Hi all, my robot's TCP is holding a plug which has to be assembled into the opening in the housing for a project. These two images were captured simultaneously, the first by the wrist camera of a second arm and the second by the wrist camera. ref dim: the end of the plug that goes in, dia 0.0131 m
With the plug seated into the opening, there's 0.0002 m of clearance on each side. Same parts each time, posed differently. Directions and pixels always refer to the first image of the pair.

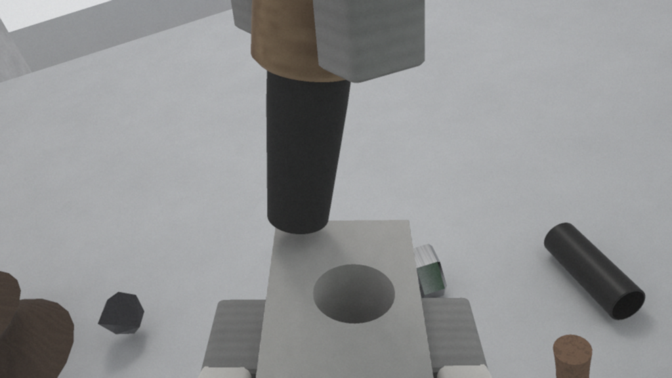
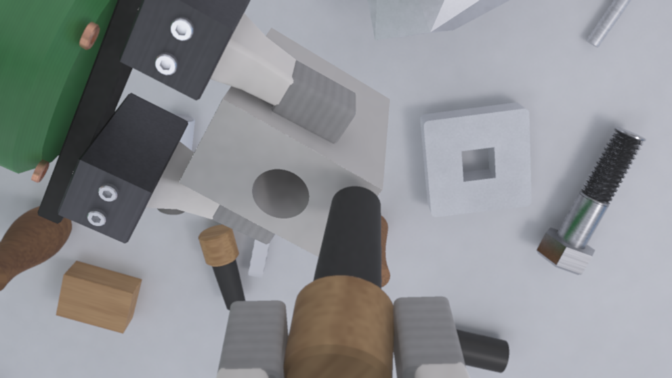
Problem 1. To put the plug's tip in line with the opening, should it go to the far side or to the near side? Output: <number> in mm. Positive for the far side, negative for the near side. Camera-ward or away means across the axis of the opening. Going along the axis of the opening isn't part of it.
-15.2
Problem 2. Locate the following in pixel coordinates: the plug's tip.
(298, 216)
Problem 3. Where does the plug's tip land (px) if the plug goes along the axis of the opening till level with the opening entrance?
(299, 233)
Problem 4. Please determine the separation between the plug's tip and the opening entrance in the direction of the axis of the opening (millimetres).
4.1 mm

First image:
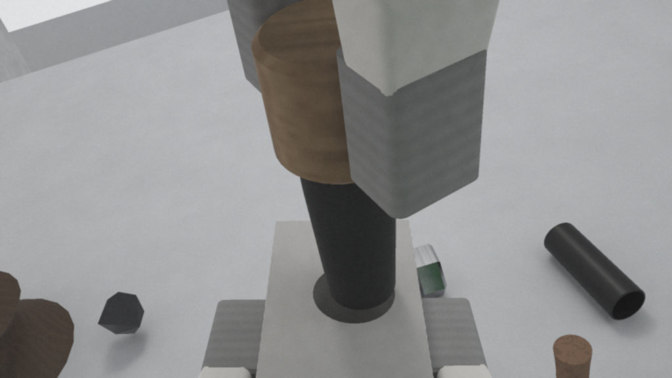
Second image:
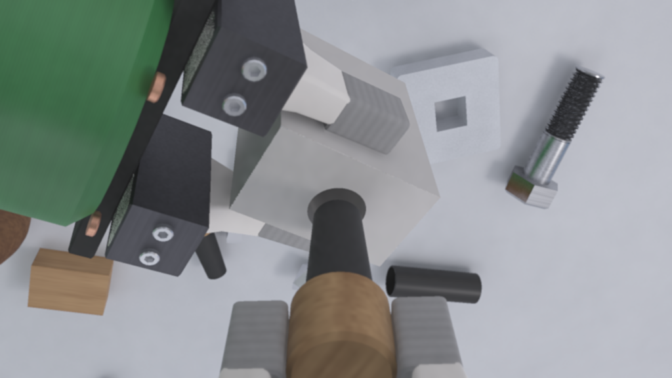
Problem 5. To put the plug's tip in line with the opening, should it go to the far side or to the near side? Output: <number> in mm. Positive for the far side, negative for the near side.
-0.9
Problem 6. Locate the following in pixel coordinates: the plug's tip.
(361, 282)
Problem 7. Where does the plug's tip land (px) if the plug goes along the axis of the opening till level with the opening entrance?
(361, 288)
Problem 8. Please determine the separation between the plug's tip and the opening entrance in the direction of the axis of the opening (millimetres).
1.5 mm

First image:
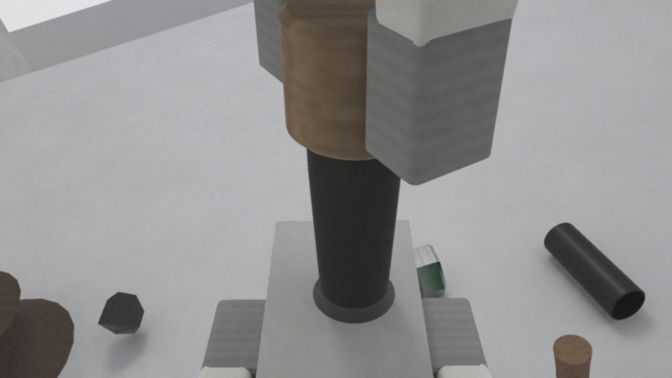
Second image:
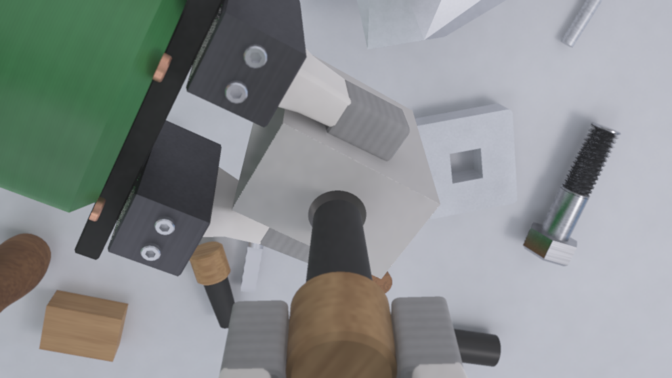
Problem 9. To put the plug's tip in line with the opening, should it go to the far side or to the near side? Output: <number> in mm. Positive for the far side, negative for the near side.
0.0
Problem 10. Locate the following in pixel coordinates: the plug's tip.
(353, 283)
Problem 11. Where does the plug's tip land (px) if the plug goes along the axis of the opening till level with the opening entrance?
(353, 292)
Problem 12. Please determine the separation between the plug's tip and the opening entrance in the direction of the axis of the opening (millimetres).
2.0 mm
